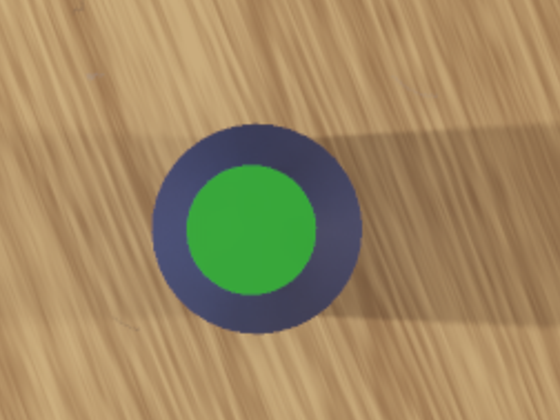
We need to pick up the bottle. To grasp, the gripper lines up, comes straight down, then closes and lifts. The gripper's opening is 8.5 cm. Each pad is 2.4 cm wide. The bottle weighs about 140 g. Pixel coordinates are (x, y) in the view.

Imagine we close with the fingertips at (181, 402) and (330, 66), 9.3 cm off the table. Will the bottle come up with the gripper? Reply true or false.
true
